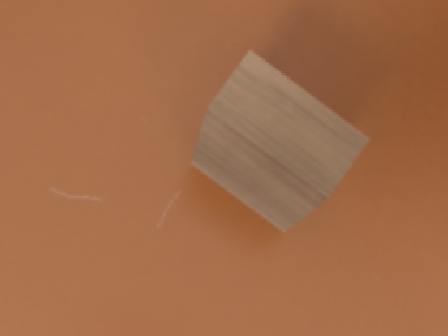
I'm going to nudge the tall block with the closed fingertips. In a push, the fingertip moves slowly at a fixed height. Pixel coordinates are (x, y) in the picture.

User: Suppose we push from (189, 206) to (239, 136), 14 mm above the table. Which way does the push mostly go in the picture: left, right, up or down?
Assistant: up

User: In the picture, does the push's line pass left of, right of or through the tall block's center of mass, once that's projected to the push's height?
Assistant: Left of it

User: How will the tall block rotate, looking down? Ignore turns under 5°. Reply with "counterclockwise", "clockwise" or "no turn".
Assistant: clockwise
